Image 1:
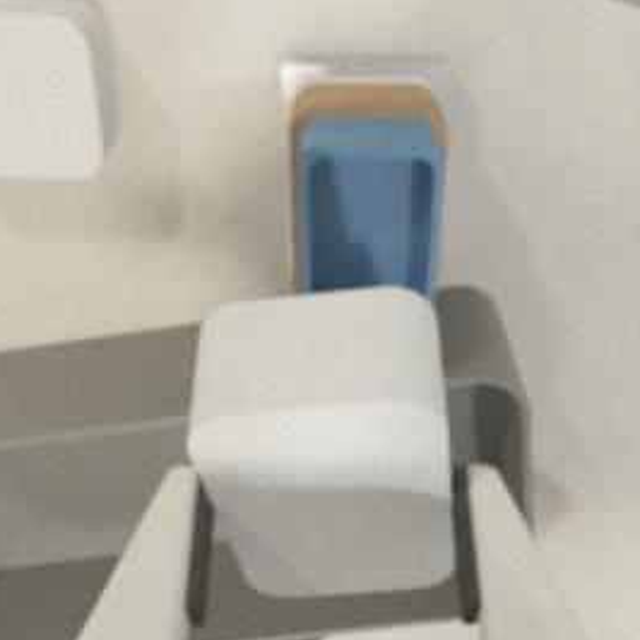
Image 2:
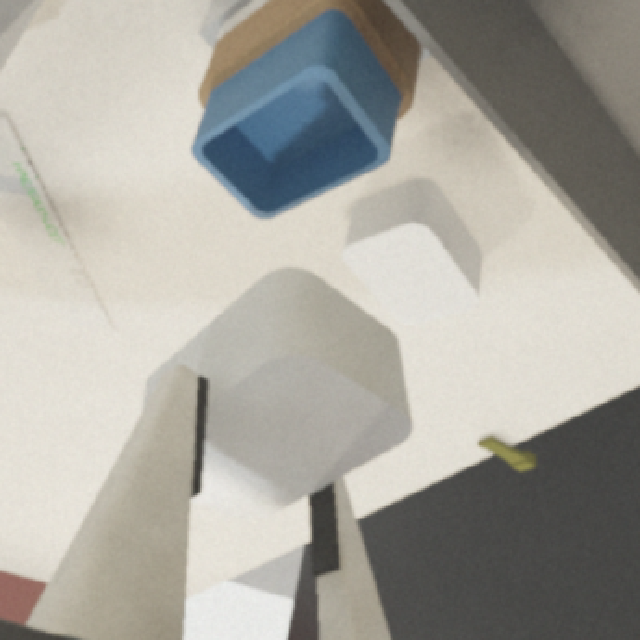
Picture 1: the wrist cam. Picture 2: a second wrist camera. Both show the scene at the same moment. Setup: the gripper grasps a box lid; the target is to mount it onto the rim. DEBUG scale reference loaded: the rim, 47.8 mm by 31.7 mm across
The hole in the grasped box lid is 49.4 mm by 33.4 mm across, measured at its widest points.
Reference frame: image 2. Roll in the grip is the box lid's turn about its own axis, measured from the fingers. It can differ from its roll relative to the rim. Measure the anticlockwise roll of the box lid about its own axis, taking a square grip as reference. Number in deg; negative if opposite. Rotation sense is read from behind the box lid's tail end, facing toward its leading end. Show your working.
Across its leading end, its midline runs from (201, 329) to (325, 402)
Square in the fingers, that would run from (209, 322) to (317, 407)
So it's rolled about 8° anticlockwise
Answer: 8
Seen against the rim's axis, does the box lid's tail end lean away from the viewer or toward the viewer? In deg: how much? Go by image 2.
toward, 13°
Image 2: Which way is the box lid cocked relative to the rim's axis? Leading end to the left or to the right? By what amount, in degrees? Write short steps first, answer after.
Leading end at (267, 368)
20 mm back along its center line: (268, 440)
If it were straight, that would be at (248, 446)
The difference has a component of 17.0 px to the right
At about 4.7 px/mm, that's 17.0 / 4.7 = 3.6 mm
Its tail end leans asin(3.6 / 20) = 10° that way, so its leading end points to the left
Answer: left, 10°
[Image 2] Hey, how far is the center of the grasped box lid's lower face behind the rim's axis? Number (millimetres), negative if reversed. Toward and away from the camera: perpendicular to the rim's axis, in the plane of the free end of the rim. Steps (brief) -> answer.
Image 2: leading end at (267, 368), rim at (287, 153)
Image 1: leading end at (334, 407), rim at (369, 250)
Let g be the gap along the axis, d the offset away from image 2's camera, and s the offset to the right in image 2
s ≈ 8.5 mm
In image 2 it looks 44.2 mm out along the axis: 0.68 g + 0.73 d - 0.02 s = 44.2
In image 1 it looks 26.3 mm out along the axis: 0.39 g - 0.77 d + 0.51 s = 26.3
Solving: g = 62.1 mm, d = 2.9 mm
Answer: 2.9
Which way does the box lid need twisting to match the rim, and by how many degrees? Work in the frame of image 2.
Clockwise, 8°
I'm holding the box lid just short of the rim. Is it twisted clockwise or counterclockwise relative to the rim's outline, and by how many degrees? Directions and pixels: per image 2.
Counterclockwise, 8 degrees.
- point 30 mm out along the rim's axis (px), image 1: (375, 310)
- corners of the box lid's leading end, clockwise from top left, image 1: (189, 306), (433, 281), (445, 485), (261, 500)
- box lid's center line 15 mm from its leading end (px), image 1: (334, 475)
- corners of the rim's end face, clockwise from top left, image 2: (183, 148), (323, 57), (398, 158), (260, 224)
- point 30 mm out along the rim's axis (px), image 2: (263, 242)
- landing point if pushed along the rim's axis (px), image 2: (316, 171)
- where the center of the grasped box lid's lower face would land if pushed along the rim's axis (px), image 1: (333, 263)
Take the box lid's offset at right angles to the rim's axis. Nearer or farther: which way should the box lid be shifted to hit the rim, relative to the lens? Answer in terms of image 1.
Nearer
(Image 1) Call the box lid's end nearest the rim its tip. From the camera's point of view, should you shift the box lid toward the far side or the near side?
The near side
